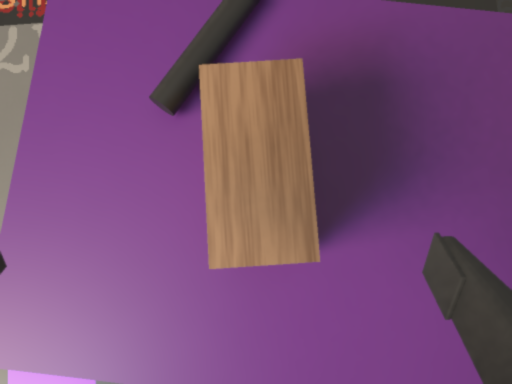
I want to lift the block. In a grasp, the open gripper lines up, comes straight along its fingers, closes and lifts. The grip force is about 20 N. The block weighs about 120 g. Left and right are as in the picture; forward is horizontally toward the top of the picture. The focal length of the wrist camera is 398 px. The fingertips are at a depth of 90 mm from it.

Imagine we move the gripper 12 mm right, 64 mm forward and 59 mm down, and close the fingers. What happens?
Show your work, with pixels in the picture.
Open fingertips: [138, 84] and [383, 88]
Their height above the table: 60 mm
Way in: clear.
The fingers overlap it by 9 mm from their tips.
Width at the pads: 40 mm
Once gripped, the pads press on it head-on.
Weight: about 120 g
Center of mass: [257, 175]
The pads can hold that.
Answer: It's held firmly, and lifts cleanly.

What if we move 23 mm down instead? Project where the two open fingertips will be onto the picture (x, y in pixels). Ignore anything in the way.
[50, 246] and [393, 252]

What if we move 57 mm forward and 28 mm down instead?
[72, 66] and [378, 70]

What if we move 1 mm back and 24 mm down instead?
[52, 249] and [392, 254]

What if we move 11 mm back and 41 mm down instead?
[77, 281] and [376, 285]

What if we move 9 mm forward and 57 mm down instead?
[99, 223] and [361, 227]

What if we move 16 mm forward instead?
[5, 175] and [423, 181]
